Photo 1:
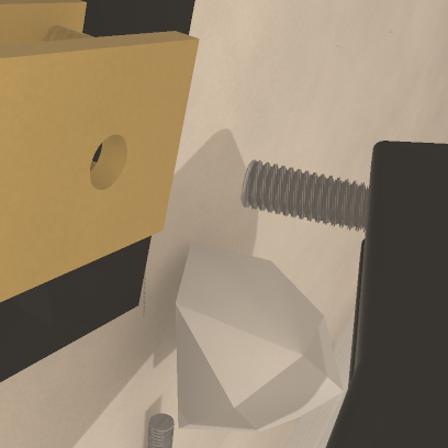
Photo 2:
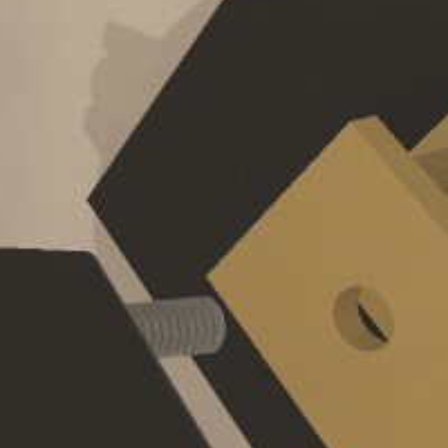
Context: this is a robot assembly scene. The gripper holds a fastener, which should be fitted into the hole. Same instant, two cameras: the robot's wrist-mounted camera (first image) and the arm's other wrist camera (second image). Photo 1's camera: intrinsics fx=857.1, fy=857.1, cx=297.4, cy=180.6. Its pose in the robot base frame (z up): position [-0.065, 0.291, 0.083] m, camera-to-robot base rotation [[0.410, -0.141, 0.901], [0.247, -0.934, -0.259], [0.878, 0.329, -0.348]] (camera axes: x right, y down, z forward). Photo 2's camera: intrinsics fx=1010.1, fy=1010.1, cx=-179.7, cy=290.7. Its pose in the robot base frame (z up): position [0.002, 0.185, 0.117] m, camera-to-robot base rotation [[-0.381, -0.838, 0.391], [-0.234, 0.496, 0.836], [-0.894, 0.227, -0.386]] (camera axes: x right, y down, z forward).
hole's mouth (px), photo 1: (108, 162)
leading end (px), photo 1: (248, 182)
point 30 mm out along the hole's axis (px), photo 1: (330, 251)
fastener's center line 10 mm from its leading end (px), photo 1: (330, 200)
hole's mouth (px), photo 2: (362, 318)
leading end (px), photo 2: (209, 324)
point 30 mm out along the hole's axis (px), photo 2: (140, 395)
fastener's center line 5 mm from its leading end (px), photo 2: (164, 328)
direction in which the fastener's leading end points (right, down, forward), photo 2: [0.97, -0.07, 0.21]
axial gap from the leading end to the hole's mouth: 16.2 mm
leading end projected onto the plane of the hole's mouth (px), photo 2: (320, 288)
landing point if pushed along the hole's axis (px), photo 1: (137, 140)

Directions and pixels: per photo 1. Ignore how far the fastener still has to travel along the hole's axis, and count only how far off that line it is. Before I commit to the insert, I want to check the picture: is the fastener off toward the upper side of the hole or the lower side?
It's off toward the upper side in the picture.

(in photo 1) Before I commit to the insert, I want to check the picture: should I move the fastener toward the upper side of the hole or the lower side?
Move it toward the lower side in the picture.

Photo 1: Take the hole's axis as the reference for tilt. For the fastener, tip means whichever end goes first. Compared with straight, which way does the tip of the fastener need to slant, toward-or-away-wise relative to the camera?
Away from the camera

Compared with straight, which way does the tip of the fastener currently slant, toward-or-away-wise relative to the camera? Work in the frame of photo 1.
Toward the camera

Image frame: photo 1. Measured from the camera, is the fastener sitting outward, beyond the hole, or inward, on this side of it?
Outward

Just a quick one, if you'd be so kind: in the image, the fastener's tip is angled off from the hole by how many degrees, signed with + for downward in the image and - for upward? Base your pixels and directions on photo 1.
+9°
